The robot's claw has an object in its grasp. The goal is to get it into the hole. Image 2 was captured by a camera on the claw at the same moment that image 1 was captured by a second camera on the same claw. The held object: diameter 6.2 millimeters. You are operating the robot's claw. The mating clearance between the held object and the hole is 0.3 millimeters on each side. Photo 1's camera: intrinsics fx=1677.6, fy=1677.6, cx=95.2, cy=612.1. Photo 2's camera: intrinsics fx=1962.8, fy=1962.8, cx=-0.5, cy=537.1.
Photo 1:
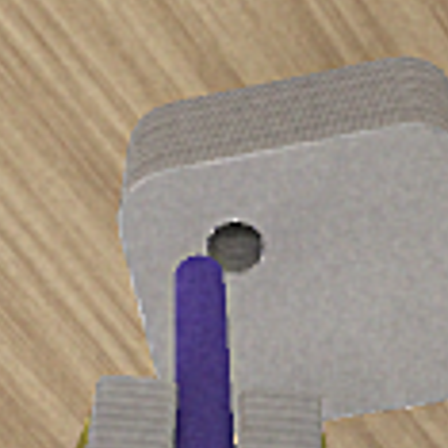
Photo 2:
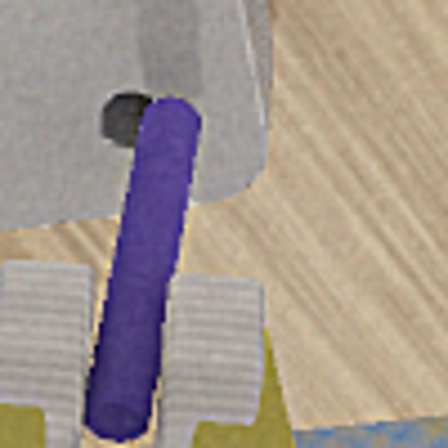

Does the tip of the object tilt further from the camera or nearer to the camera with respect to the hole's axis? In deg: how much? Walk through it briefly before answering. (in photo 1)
Tip at (199, 275)
30 mm back along its center line: (203, 403)
If it were straight, that would be at (190, 416)
The difference has a component of 13.1 px nearer to the camera
At about 7.69 px/mm, that's 13.1 / 7.69 = 1.7 mm
Its back end leans asin(1.7 / 30) = 3° that way, so its tip points further from the camera
Answer: further, 3 degrees
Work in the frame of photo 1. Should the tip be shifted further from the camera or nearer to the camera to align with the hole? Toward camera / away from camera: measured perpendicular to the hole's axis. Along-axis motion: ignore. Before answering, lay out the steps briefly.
Photo 1: tip at (199, 275), hole at (235, 248)
Photo 2: tip at (172, 118), hole at (131, 122)
Let g be the gap along the axis, d the offset away from photo 1's camera, and s the offset to the right in photo 1
s ≈ -4.3 mm
In photo 1 it looks 3.3 mm out along the axis: 0.49 g + 0.87 d + 0.02 s = 3.3
In photo 2 it looks -0.9 mm out along the axis: 0.55 g - 0.83 d + 0.07 s = -0.9
Solving: g = 2.6 mm, d = 2.4 mm
Answer: nearer
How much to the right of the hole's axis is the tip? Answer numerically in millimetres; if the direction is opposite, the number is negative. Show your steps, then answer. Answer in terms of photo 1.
Tip at (199, 275), hole at (235, 248)
Gap along the axis ≈ 2.6 mm
Pushed straight in, it lands at (199, 265)
Its miss has a component of 35.0 px to the left
Scale that way ≈ 8.19 px/mm
Offset = 35.0 / 8.19 = 4.3 mm
Answer: -4.3
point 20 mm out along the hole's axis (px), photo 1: (232, 336)
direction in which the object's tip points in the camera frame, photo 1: [0.03, -0.62, 0.79]
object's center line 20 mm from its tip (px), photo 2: (148, 242)
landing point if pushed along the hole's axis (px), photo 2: (173, 104)
